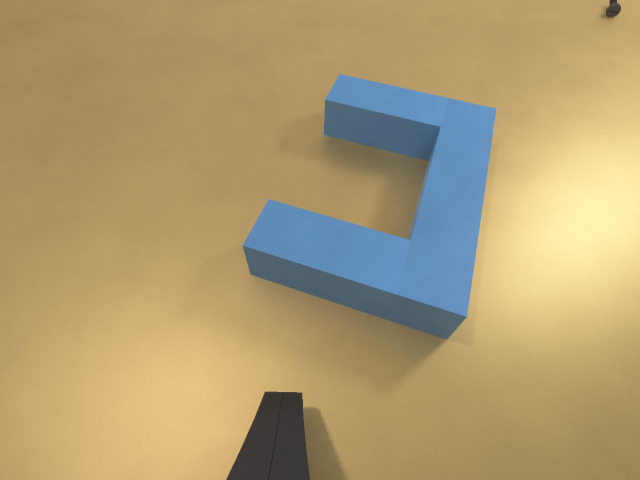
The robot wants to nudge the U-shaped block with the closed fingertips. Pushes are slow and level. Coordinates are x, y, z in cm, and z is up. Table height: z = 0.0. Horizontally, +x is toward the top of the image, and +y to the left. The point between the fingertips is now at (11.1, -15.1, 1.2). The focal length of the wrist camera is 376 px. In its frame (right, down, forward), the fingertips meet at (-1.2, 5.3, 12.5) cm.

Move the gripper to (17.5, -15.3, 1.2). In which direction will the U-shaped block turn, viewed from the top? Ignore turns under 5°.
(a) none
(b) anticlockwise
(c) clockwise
c

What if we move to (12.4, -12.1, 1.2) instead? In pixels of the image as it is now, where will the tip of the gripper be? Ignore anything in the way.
(199, 359)
